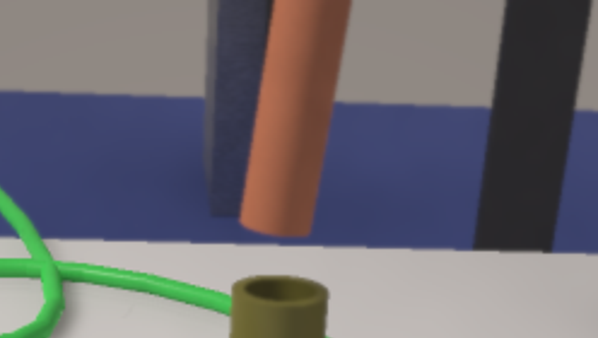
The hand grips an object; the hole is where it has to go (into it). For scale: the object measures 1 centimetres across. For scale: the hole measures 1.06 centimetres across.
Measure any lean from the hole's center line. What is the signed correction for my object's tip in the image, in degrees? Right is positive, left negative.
6.3°
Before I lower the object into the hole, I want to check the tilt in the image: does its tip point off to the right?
No
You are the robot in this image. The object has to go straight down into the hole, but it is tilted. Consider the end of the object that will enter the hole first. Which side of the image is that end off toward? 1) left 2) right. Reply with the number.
1
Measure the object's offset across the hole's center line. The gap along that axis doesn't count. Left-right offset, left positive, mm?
1.3 mm
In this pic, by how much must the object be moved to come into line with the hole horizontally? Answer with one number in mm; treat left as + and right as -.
-1.3 mm
